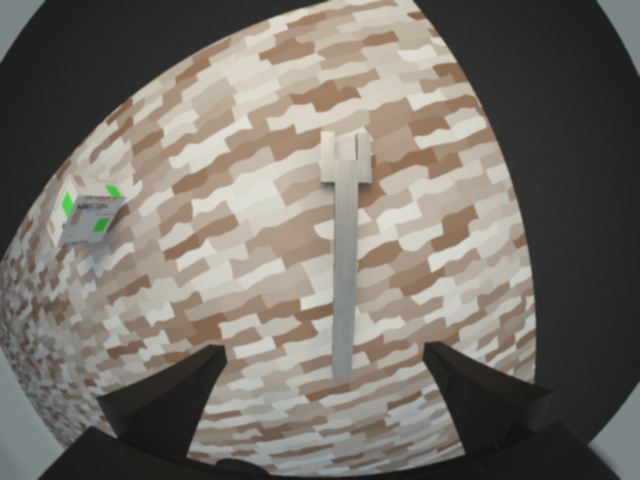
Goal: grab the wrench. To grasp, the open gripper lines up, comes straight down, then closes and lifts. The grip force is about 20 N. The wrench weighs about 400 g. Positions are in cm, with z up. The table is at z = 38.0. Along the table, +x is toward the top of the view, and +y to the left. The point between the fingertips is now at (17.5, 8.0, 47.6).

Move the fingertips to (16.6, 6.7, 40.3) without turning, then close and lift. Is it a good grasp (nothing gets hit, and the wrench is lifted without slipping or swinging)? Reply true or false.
false

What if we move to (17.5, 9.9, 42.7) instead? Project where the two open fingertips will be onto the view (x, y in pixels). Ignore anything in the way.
(226, 318) and (374, 319)

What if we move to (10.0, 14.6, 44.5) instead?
(182, 397) and (309, 412)

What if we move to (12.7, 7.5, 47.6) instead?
(245, 414) and (417, 410)

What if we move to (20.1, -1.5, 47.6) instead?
(404, 312) and (545, 292)
